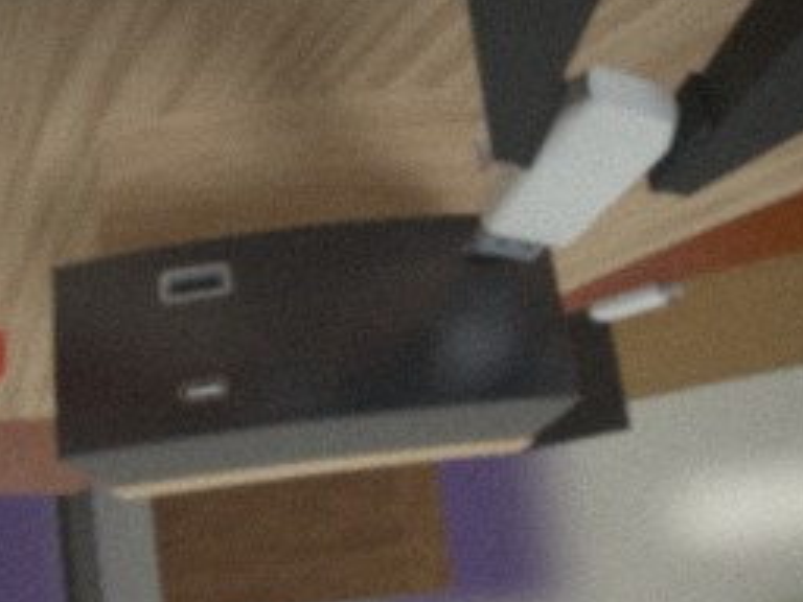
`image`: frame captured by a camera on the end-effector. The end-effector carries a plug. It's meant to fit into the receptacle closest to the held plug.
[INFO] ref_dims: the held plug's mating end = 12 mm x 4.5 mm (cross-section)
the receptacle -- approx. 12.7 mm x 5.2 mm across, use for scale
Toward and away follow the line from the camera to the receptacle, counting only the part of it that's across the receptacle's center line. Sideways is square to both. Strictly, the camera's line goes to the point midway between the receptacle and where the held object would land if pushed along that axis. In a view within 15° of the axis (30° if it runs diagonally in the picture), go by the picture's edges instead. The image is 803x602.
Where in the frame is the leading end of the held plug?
x=504, y=246
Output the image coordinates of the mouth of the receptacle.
x=493, y=253
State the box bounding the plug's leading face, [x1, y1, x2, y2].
[475, 231, 532, 261]
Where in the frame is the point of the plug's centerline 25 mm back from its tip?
x=553, y=187
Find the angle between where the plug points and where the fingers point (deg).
6.7
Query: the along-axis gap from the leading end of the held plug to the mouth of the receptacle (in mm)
8.4
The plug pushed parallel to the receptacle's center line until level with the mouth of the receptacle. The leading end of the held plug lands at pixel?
x=495, y=263
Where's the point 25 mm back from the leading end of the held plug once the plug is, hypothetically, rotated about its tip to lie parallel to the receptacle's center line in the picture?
x=537, y=181
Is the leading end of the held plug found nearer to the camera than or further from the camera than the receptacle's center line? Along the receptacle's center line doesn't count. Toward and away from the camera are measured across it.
Nearer
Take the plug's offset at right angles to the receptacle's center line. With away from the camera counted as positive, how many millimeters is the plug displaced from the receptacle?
-2.2 mm
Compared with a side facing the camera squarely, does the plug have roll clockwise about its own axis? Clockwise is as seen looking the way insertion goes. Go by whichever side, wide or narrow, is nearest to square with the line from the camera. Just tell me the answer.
No
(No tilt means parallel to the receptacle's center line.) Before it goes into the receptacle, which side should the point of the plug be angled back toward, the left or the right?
It should be angled back toward the right.
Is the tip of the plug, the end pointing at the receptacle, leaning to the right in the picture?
No
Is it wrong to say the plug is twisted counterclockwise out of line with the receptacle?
Yes
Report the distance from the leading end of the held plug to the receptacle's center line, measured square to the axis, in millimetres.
2.6
